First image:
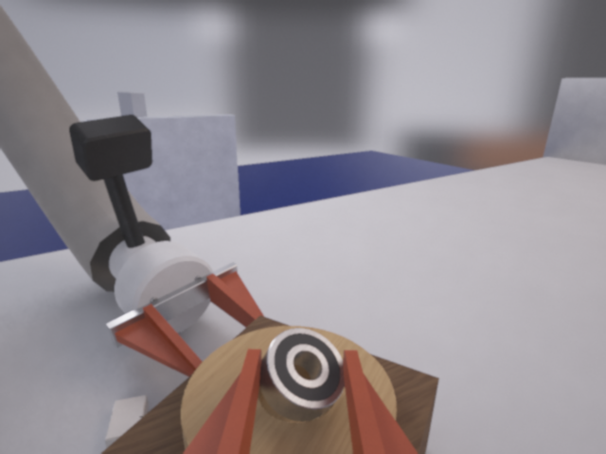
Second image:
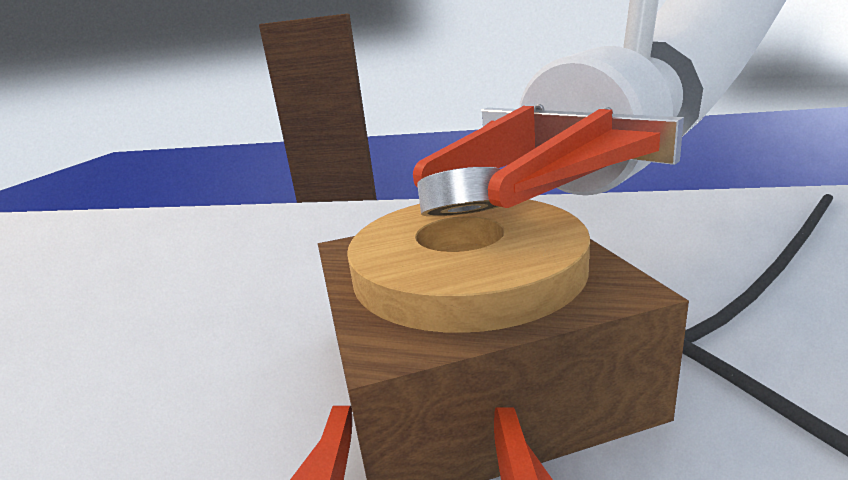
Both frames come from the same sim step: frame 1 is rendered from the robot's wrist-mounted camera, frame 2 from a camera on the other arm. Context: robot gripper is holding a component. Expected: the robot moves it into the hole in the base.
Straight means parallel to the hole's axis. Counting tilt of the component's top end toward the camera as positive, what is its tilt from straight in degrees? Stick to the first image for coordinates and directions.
20°
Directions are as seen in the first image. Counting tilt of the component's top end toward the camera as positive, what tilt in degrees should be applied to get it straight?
-20°
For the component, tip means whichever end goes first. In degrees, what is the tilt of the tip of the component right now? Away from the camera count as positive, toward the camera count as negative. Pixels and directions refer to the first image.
+20°
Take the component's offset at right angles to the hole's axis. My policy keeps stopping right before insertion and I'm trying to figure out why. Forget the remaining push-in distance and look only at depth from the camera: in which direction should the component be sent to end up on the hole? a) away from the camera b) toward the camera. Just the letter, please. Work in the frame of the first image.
a
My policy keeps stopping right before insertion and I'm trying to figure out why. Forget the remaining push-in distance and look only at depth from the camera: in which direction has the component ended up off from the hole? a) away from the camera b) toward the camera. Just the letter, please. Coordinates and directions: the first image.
b
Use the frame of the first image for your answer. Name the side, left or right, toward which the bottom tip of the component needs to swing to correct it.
right
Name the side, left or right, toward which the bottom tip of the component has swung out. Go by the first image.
left
